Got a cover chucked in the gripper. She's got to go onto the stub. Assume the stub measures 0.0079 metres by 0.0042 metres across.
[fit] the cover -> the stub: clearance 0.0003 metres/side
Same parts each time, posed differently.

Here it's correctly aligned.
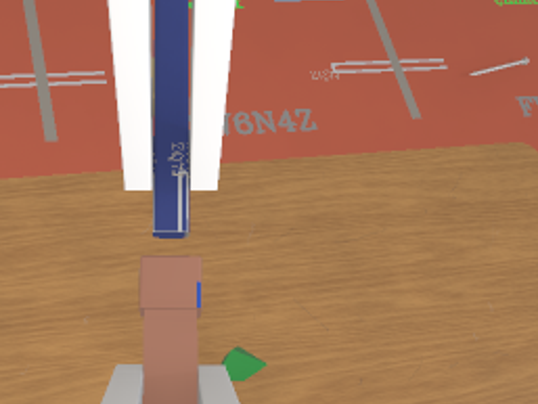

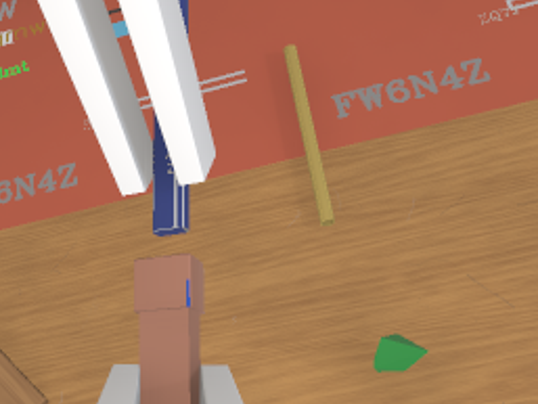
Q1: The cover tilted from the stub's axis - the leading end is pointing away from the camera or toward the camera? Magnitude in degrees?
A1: Toward, 2°

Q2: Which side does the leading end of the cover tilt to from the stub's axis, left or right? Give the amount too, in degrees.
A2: Left, 1°

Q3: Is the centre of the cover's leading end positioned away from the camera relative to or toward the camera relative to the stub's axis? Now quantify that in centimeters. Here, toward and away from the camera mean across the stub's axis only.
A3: Toward, 0.37 cm

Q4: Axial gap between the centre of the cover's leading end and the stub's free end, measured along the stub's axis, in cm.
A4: 0.80 cm

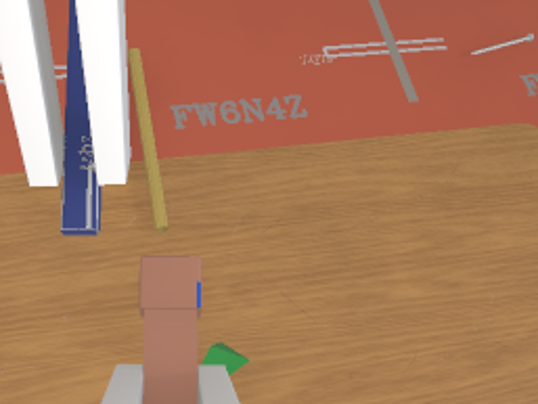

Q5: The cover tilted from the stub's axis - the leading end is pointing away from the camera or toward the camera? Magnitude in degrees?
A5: Away, 1°

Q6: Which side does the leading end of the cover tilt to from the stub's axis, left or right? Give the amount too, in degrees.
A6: Right, 1°

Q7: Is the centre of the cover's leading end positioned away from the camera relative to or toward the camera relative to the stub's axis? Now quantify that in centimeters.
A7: Away, 0.57 cm

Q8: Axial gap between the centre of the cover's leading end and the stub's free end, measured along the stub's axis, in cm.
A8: 0.43 cm

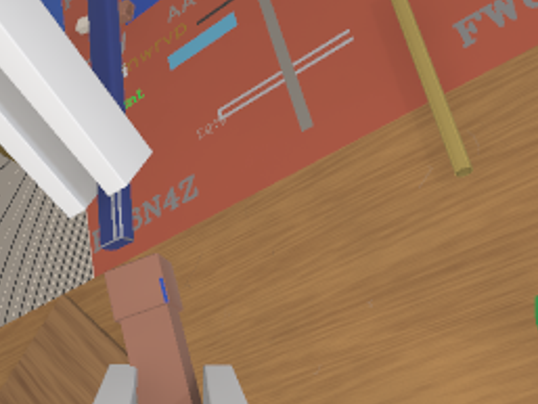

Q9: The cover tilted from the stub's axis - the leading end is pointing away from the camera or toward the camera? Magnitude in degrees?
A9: Away, 3°

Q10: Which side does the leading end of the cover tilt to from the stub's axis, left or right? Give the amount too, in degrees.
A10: Left, 9°

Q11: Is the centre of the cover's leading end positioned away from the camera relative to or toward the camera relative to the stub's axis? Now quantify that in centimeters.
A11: Away, 0.39 cm

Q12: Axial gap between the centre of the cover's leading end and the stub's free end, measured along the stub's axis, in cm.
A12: 0.41 cm
